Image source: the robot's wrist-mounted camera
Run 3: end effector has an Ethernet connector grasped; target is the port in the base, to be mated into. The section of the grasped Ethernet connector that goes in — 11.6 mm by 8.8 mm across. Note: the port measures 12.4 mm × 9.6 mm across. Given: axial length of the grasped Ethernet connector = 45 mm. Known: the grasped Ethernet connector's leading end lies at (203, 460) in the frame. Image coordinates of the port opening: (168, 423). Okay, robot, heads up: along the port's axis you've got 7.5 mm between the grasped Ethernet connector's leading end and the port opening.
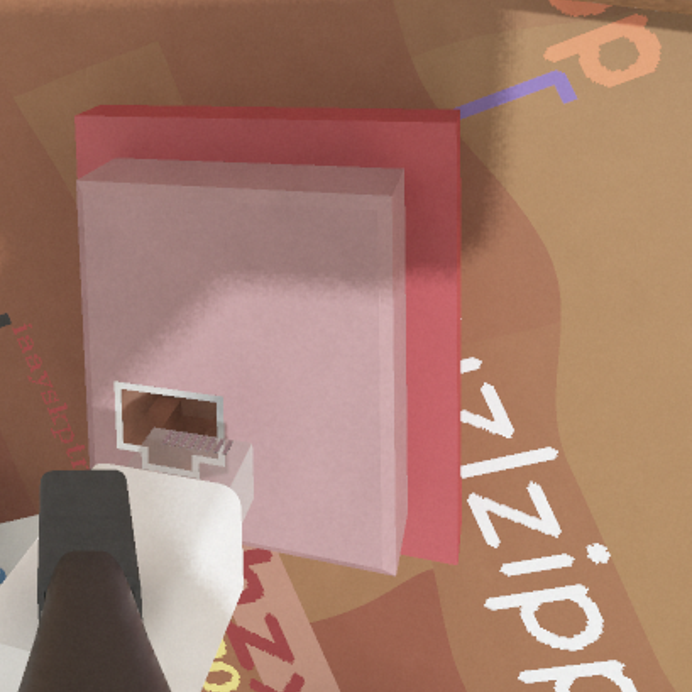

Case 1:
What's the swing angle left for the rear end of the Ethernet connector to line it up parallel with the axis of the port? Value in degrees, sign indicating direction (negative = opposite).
0.0
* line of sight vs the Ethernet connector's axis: 31.2°
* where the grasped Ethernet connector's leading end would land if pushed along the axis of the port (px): (219, 433)
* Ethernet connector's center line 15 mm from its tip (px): (165, 526)
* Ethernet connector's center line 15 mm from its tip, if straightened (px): (165, 526)

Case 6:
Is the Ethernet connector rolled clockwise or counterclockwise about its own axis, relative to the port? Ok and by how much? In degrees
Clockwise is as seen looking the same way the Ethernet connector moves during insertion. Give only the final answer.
0.0°
